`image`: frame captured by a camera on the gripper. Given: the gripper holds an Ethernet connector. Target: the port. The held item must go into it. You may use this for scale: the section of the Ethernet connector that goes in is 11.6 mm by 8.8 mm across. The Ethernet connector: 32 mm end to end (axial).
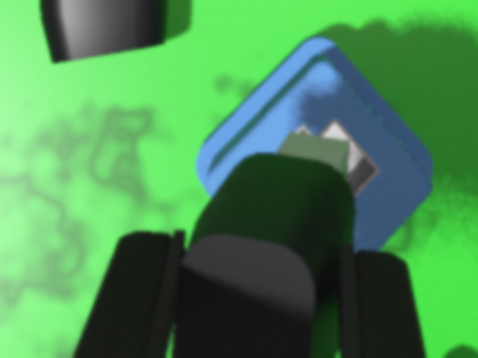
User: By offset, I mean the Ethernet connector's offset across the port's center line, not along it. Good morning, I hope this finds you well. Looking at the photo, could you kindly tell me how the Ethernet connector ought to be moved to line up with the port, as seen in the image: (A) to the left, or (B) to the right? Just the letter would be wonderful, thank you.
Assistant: B

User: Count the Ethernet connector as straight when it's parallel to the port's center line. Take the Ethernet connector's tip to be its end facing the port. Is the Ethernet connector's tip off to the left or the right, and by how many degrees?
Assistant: The right, 12°

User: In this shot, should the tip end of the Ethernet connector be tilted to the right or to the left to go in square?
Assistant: It should be tilted to the left.

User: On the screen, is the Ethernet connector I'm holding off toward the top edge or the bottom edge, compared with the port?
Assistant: top

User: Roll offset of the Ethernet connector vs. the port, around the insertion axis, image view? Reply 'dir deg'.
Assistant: ccw 41

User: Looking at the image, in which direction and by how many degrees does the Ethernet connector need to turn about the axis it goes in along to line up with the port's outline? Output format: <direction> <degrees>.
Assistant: clockwise 41

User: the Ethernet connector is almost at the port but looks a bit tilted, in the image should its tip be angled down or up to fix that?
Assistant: its tip should be angled down.

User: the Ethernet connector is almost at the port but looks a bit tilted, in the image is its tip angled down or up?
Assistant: its tip is angled up.
